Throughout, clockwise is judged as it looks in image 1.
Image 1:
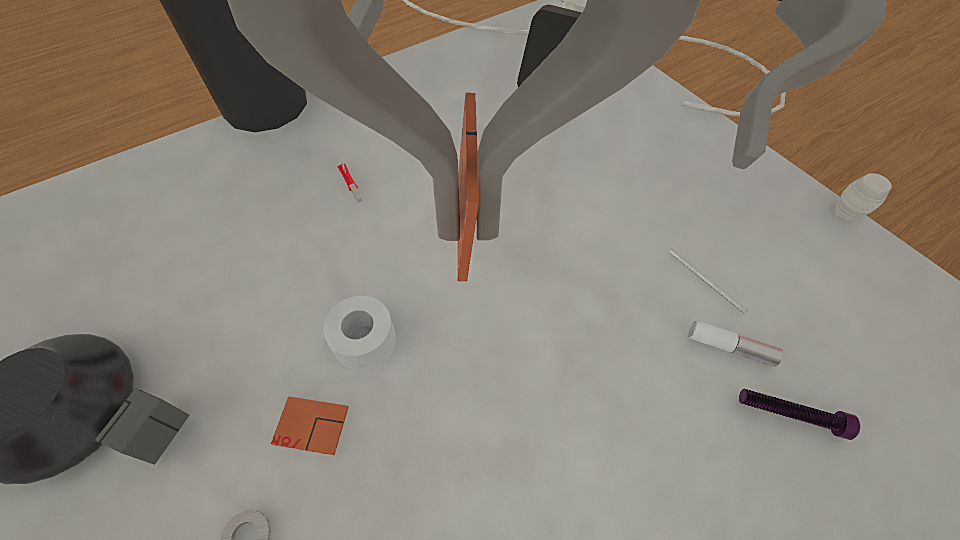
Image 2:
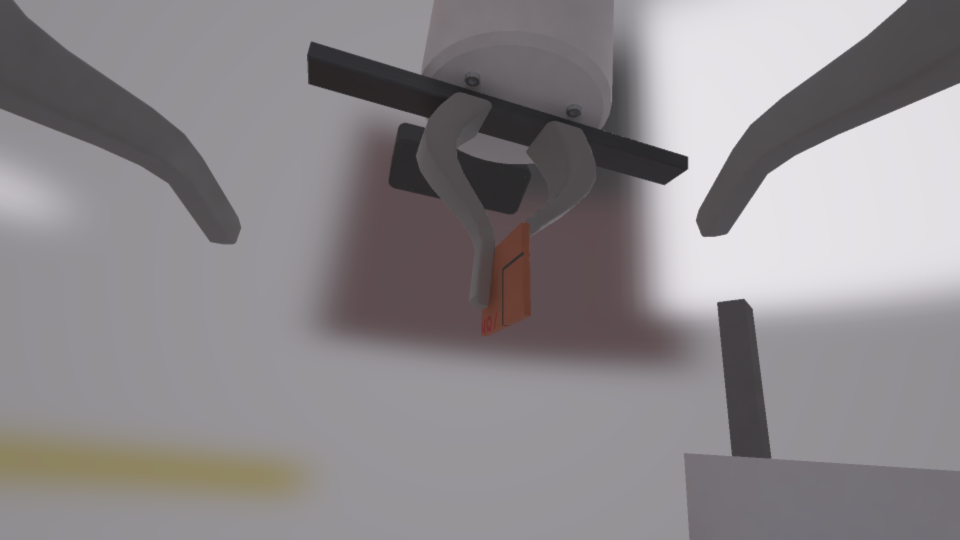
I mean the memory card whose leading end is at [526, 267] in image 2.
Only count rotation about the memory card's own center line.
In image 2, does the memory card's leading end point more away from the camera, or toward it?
toward
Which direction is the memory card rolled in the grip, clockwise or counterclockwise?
clockwise
